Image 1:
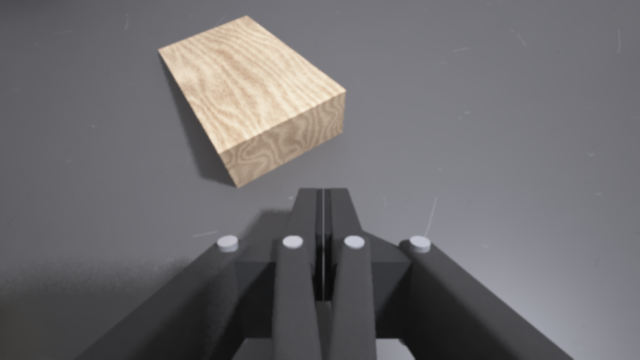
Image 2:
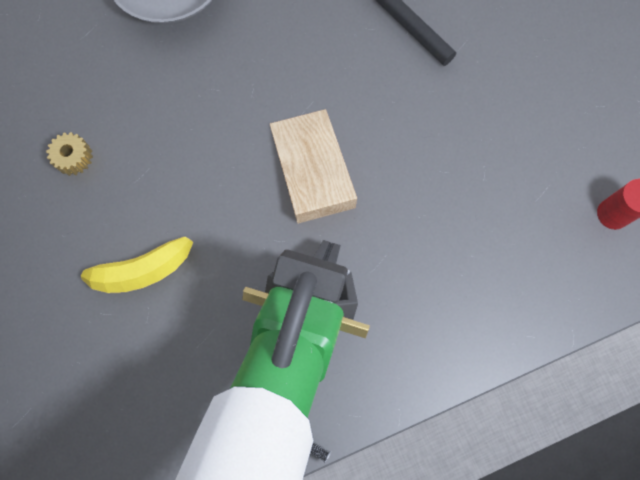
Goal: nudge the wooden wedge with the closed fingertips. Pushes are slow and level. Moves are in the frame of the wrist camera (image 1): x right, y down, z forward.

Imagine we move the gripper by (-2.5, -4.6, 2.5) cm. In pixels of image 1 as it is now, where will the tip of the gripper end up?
(266, 107)

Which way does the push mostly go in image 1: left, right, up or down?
up

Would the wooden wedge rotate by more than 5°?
No.
